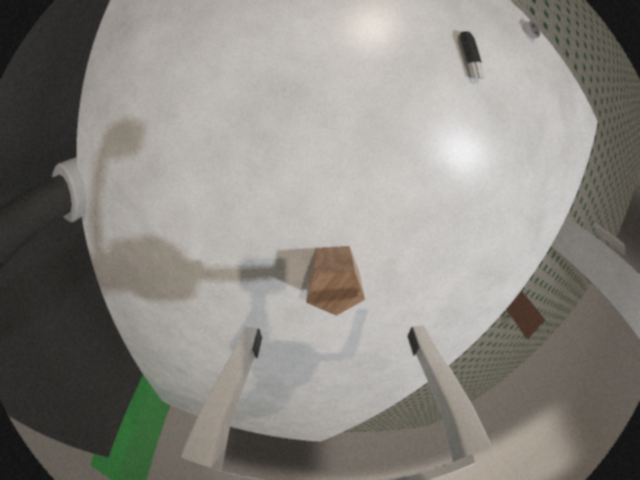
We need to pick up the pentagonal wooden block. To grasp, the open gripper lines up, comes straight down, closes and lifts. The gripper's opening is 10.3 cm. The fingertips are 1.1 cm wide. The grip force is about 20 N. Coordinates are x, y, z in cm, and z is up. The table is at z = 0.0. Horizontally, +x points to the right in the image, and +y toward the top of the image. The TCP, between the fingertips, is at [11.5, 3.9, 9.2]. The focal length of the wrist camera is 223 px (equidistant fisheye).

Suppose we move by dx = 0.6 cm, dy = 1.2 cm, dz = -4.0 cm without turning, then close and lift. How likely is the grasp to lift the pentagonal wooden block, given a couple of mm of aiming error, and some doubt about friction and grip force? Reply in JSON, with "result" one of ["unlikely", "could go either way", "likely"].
{"result": "unlikely"}

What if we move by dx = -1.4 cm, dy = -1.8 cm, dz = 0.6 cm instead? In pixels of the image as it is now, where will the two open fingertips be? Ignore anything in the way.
[246, 351] and [386, 353]

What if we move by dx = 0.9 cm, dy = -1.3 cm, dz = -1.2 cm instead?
[279, 332] and [411, 329]

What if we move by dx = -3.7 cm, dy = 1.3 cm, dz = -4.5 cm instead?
[228, 277] and [353, 280]

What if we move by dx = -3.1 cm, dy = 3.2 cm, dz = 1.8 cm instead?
[195, 316] and [378, 325]

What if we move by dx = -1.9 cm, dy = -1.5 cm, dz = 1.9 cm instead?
[235, 362] and [384, 366]

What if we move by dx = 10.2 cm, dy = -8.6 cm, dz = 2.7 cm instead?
[386, 407] and [476, 386]

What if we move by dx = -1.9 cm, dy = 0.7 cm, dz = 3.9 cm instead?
[216, 372] and [396, 378]

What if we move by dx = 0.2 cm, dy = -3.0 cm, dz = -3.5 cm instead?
[276, 323] and [391, 322]
